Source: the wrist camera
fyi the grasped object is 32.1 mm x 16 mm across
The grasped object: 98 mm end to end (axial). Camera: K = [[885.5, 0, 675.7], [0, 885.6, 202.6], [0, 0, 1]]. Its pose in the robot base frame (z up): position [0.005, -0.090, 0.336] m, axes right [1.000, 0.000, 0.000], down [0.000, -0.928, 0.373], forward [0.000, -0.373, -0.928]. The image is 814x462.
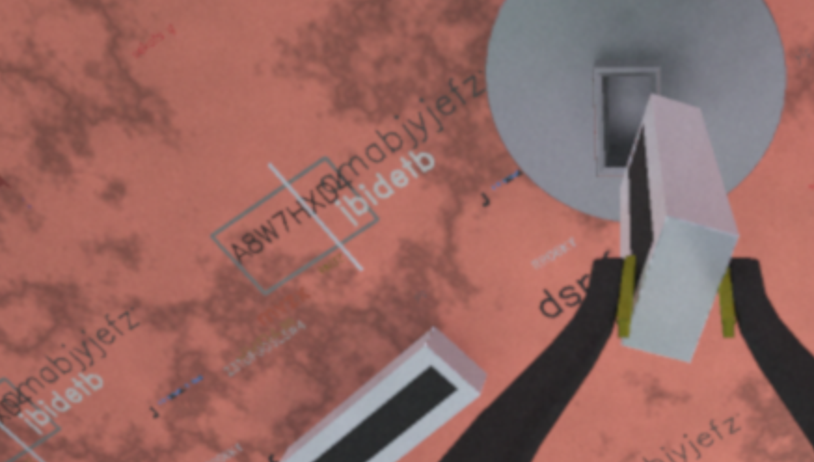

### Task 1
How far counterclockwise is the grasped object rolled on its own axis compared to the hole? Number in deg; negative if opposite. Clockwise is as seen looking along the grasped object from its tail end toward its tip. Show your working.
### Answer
Across its tip, its midline runs from (635, 140) to (683, 154)
Matched to the hole, that would run from (634, 148) to (684, 147)
So it's rolled about 18° clockwise
=> -18
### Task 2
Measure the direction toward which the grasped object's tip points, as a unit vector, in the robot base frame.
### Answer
[-0.06, 0.00, -1.00]
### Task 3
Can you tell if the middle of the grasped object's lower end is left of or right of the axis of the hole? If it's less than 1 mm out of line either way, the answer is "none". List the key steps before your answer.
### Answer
Tip at (659, 147), hole at (627, 124)
Gap along the axis ≈ 24.6 mm
Pushed straight in, it lands at (660, 125)
Its miss has a component of 33.7 px right
Scale that way ≈ 2.93 px/mm
Offset = 33.7 / 2.93 = 11.5 mm
=> Right
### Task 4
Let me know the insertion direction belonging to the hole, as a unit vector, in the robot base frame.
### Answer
[0.00, 0.00, -1.00]
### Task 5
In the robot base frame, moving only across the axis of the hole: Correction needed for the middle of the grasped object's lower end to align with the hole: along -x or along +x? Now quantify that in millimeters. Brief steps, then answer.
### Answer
Move right ≈ -11.5 mm, along [0.99, -0.12, 0.00]
Move farther from the camera ≈ 1.1 mm, along [-0.12, -0.99, 0.00]
x: -11.5 × 0.99 + 1.1 × -0.12 = -11.5 mm
=> -x, 11.5 mm
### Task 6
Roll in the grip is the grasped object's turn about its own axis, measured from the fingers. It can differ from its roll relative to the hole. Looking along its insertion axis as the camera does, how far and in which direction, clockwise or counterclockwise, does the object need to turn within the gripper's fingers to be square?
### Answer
It needs to turn 18° counterclockwise in the fingers.
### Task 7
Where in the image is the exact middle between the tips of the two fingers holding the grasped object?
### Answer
(676, 263)
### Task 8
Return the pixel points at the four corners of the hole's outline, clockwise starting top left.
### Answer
(601, 77), (650, 77), (651, 169), (604, 169)
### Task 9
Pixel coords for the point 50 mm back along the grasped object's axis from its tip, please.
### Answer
(667, 207)
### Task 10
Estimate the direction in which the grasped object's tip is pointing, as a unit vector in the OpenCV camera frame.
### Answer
[-0.06, -0.37, 0.93]
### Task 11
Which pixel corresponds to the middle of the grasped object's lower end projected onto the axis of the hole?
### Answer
(623, 146)
